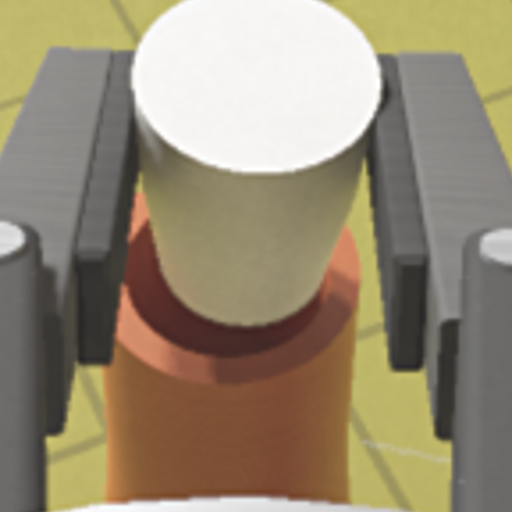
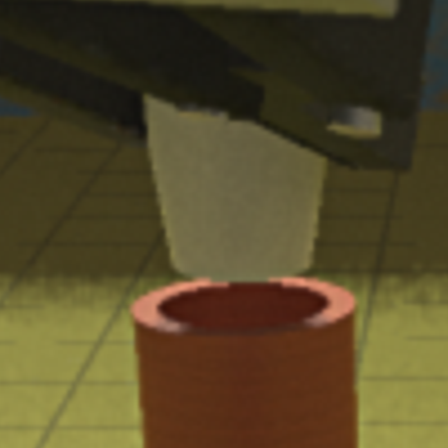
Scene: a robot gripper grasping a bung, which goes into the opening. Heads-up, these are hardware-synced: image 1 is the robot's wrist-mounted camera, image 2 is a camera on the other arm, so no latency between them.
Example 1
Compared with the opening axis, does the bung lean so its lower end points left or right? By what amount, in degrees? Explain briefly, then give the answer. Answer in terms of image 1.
Lower end at (243, 254)
20 mm back along its center line: (254, 105)
If it were straight, that would be at (244, 102)
The difference has a component of 10.1 px right
At about 12.22 px/mm, that's 10.1 / 12.22 = 0.8 mm
Its top leans asin(0.8 / 20) = 2° that way, so its lower end points left
So: 2° left
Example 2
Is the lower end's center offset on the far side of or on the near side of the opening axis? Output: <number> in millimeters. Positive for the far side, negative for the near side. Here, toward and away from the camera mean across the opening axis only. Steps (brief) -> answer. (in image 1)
Image 1: lower end at (243, 254), opening at (227, 268)
Image 2: lower end at (241, 262), opening at (243, 304)
Let g be the gap along the axis, d the offset away from image 1's camera, and s the offset to the right in image 1
s ≈ 1.4 mm
In image 1 it looks 1.3 mm out along the axis: 0.6 g + 0.8 d - 0.01 s = 1.3
In image 2 it looks 4.3 mm out along the axis: 0.97 g + 0.22 d - 0.13 s = 4.3
Solving: g = 5.1 mm, d = -2.2 mm
So: -2.2
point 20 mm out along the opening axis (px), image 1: (227, 123)
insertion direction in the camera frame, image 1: [-0.01, 0.74, 0.67]
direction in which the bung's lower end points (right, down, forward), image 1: [-0.05, 0.73, 0.68]
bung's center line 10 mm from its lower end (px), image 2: (239, 165)
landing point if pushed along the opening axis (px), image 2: (244, 311)
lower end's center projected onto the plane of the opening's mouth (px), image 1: (243, 288)
